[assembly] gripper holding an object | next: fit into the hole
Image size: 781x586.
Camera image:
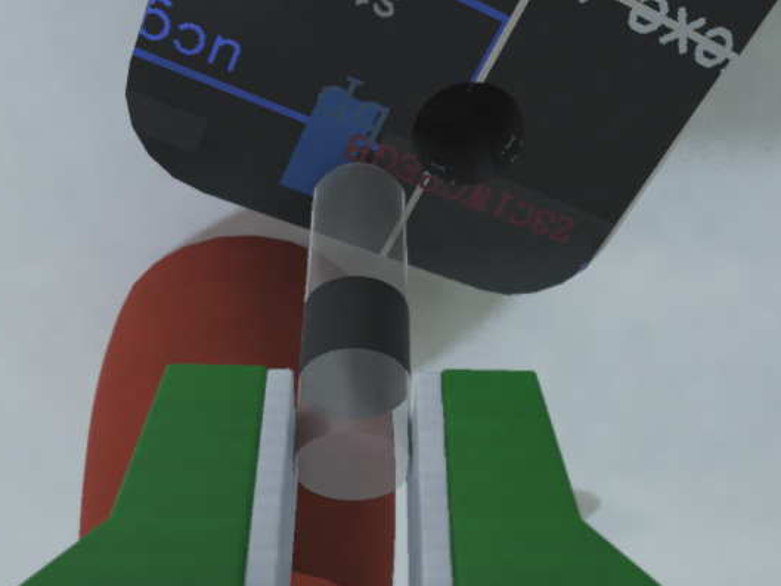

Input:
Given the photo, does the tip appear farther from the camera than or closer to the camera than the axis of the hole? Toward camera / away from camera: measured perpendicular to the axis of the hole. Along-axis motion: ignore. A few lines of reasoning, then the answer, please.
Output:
Tip at (359, 195), hole at (468, 135)
Gap along the axis ≈ 1.1 mm
Pushed straight in, it lands at (359, 191)
Its miss has a component of 29.0 px farther from the camera
Scale that way ≈ 7.46 px/mm
Offset = 29.0 / 7.46 = 3.9 mm
Answer: Farther
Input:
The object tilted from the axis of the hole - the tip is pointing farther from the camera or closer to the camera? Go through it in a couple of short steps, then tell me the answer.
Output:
Tip at (359, 195)
30 mm back along its center line: (354, 393)
If it were straight, that would be at (382, 356)
The difference has a component of 32.5 px farther from the camera
At about 7.93 px/mm, that's 32.5 / 7.93 = 4.1 mm
Its back end leans asin(4.1 / 30) = 8° that way, so its tip points closer to the camera
Answer: Closer
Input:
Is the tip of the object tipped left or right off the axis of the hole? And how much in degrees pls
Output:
7 degrees right
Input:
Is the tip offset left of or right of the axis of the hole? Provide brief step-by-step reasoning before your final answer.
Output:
Tip at (359, 195), hole at (468, 135)
Gap along the axis ≈ 1.1 mm
Pushed straight in, it lands at (359, 191)
Its miss has a component of 119.6 px left
Scale that way ≈ 8.42 px/mm
Offset = 119.6 / 8.42 = 14.2 mm
Answer: Left
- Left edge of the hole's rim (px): (413, 148)
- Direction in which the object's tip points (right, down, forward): [-0.05, -0.73, 0.68]
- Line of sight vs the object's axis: 39 degrees
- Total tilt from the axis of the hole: 11 degrees
